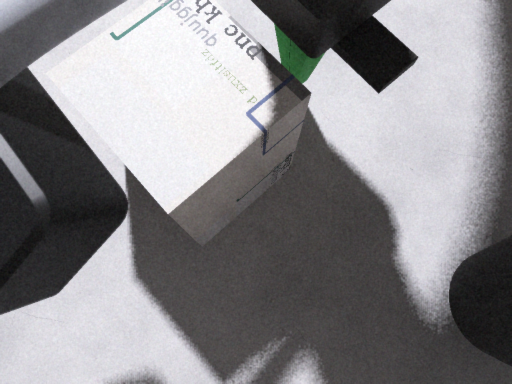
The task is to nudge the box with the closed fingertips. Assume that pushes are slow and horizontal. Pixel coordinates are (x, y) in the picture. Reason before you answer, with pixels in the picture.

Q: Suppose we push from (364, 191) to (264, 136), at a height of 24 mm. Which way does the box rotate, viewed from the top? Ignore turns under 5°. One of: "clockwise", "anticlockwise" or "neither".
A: Center of mass: (195, 132)
Looking along the push, its line passes 23 mm right of the center of mass.
Pushing on the right turns it counterclockwise.
Answer: anticlockwise
